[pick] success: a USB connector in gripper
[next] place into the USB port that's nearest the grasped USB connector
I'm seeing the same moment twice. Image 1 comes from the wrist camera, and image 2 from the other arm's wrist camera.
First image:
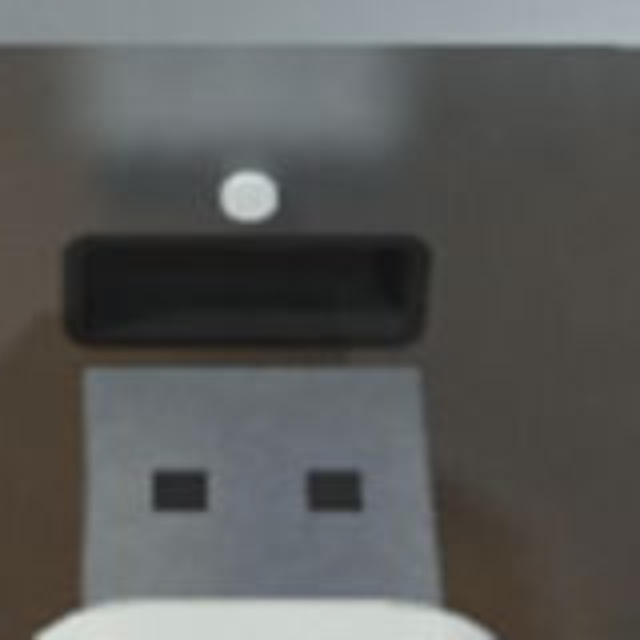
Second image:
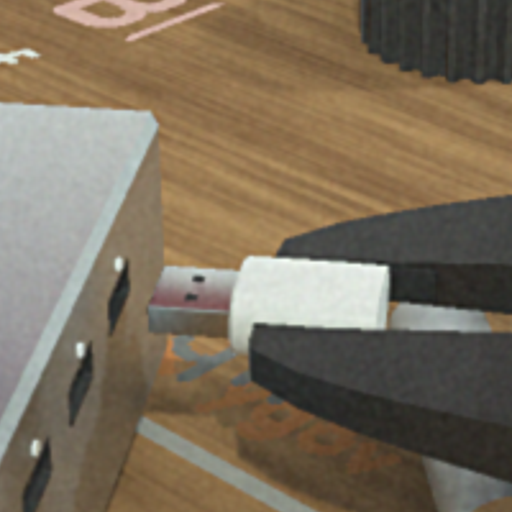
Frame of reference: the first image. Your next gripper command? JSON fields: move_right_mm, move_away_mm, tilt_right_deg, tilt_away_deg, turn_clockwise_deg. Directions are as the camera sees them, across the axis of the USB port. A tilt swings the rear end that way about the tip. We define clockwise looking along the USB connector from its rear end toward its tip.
{"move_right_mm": 0.0, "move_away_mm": 0.1, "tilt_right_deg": 0, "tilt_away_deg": 0, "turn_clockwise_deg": 0}

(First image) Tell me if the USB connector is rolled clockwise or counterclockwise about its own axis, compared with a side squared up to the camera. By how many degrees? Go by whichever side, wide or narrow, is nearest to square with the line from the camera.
3° clockwise
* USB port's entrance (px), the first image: (245, 291)
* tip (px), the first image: (250, 403)
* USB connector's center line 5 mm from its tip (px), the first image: (254, 516)
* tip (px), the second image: (156, 299)
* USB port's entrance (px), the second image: (118, 296)
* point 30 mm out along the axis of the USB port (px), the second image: (326, 311)
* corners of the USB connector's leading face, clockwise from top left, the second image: (164, 265), (165, 292), (148, 334), (147, 306)
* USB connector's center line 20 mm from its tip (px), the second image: (294, 308)
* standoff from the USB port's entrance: 5 mm
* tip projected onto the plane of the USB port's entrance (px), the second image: (118, 296)
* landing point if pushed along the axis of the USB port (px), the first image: (245, 290)
